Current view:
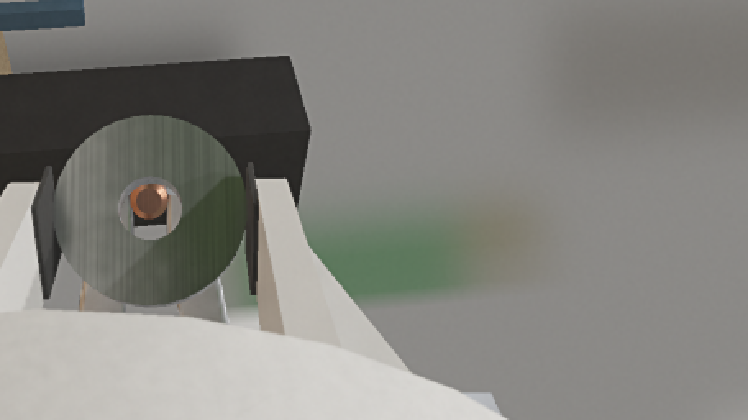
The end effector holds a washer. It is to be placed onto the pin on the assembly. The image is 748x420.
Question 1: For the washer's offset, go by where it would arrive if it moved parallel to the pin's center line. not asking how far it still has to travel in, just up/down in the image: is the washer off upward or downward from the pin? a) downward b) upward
b
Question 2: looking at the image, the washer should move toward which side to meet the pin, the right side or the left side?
the left side
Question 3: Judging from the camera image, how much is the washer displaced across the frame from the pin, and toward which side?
0.7 mm toward the right
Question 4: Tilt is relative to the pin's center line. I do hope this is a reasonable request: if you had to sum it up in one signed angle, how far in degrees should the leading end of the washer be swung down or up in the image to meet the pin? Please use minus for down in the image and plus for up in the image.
+19°
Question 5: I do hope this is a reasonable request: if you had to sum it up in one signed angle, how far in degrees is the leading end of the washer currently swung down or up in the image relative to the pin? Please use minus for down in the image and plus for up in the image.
-19°
